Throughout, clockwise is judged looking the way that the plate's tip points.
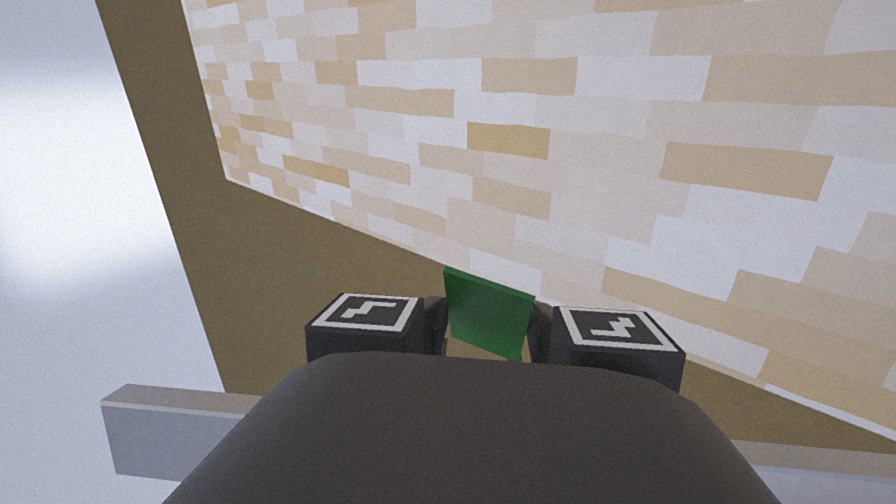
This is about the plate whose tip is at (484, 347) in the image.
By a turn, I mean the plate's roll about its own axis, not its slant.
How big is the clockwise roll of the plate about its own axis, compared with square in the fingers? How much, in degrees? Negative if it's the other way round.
+18
